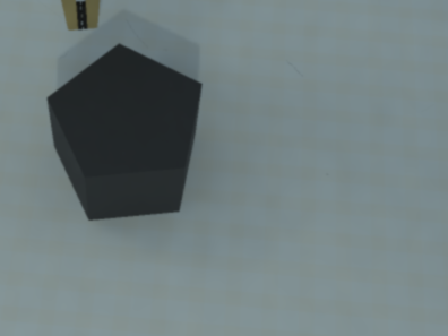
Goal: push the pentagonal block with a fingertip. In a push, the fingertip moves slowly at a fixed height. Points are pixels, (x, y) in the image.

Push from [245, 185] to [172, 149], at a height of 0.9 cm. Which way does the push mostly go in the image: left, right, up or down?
left

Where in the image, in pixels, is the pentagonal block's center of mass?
[127, 137]

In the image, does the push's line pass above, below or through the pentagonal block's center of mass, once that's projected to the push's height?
Above it

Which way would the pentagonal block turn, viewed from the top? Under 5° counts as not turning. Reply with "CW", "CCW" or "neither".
CCW
